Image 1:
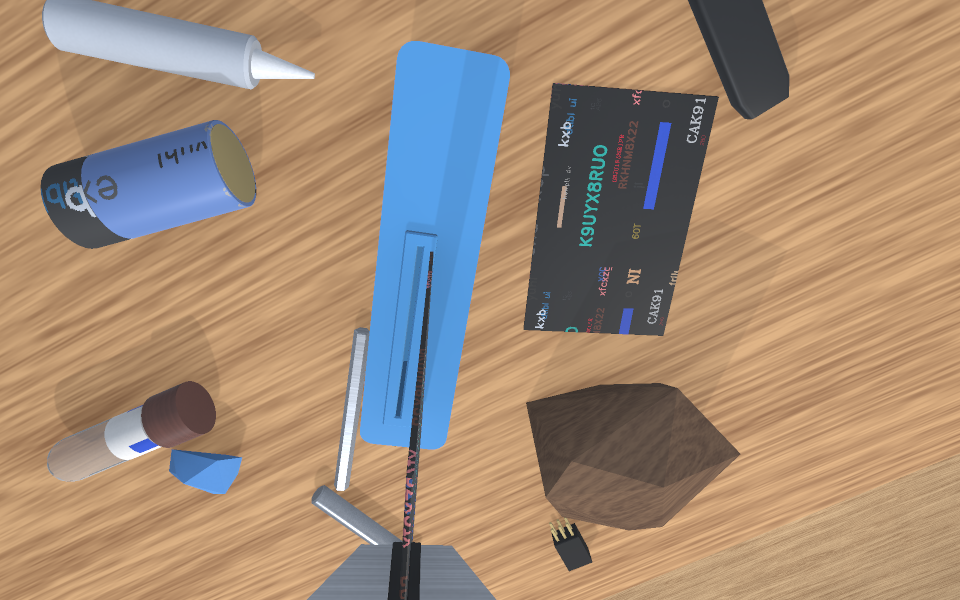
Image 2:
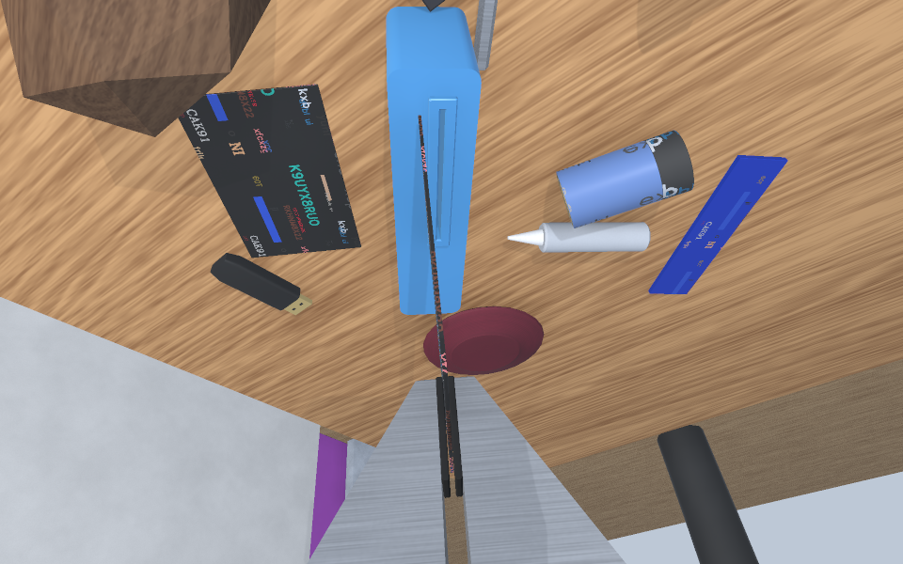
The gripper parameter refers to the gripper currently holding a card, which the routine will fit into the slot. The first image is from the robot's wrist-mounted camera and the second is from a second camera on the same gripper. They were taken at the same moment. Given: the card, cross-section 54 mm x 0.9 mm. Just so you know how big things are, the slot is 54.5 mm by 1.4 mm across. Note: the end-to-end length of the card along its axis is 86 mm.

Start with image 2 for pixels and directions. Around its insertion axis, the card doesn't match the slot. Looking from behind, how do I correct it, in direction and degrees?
Clockwise by 4°
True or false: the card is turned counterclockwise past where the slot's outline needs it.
True
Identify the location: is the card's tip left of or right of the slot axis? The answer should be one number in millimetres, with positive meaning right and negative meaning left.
-5.1
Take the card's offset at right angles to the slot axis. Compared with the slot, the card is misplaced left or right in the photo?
Left
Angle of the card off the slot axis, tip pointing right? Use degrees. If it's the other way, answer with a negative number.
0
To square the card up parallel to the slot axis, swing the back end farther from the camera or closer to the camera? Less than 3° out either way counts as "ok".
ok
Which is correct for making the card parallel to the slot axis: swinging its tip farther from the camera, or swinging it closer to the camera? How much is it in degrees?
0°
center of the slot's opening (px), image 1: x=408, y=337
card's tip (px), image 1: x=425, y=342
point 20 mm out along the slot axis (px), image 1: x=402, y=374
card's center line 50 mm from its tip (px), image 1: x=415, y=458
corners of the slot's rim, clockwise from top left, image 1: x=416, y=249, x=422, y=250, x=400, y=414, x=395, y=414
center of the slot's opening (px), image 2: x=440, y=183
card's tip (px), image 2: x=425, y=186
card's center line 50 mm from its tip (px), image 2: x=437, y=305
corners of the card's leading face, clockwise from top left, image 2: x=418, y=119, x=421, y=118, x=431, y=239, x=428, y=240
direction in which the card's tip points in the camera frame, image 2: [-0.10, -0.77, 0.63]
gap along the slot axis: 1.4 mm
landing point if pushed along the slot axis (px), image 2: x=425, y=183
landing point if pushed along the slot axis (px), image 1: x=426, y=339
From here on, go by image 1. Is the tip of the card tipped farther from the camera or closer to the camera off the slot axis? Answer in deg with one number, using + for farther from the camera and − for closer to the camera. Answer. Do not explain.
0
